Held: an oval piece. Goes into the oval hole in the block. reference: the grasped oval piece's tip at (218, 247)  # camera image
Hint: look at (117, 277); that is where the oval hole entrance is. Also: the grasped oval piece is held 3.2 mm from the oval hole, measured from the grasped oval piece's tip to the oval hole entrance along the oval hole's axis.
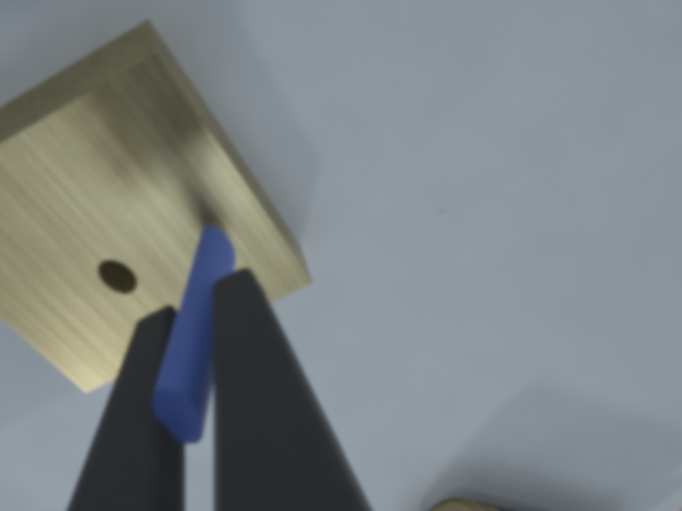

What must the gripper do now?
Swing the oval piece's back end 13 degrees to the right and 17 degrees further from the camera, pivoting on its tip. Move the oval piece 21.2 mm to the left and 6.6 mm further from the camera. Then slide it straight in.
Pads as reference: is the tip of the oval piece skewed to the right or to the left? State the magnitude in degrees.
Right, 5 degrees
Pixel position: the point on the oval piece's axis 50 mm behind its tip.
(183, 396)
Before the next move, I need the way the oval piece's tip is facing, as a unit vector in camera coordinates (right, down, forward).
[0.12, -0.44, 0.89]
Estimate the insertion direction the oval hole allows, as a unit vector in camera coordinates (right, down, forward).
[-0.14, -0.66, 0.74]
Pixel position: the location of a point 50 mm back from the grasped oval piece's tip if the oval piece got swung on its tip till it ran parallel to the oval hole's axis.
(267, 458)
